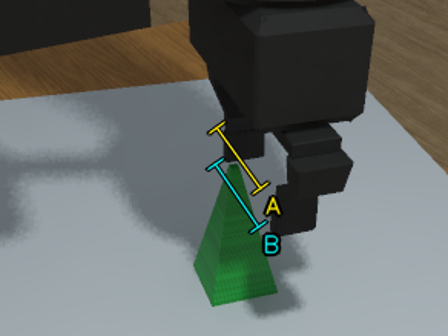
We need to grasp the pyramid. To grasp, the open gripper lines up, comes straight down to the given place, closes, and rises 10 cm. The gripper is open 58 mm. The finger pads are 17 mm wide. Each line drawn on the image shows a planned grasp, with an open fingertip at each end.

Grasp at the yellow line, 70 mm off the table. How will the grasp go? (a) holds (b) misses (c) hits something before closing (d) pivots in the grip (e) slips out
b
